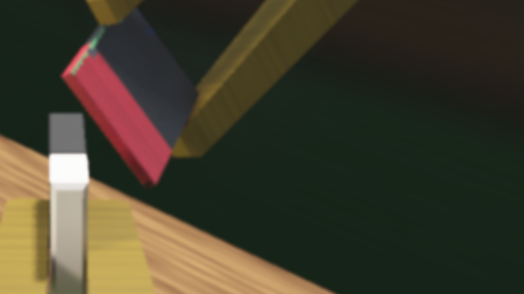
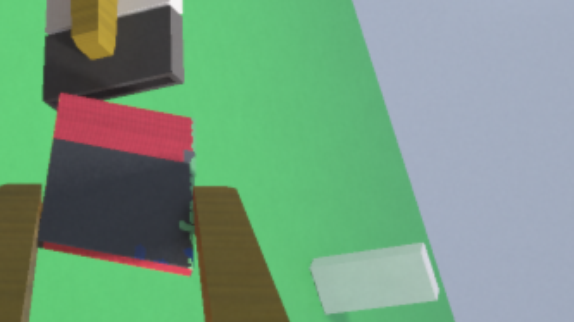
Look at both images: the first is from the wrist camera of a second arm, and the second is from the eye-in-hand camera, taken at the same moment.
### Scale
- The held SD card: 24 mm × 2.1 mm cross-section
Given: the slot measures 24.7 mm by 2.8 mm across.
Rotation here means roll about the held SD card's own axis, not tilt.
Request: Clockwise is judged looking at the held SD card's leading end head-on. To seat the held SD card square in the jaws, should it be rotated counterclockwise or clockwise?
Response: clockwise
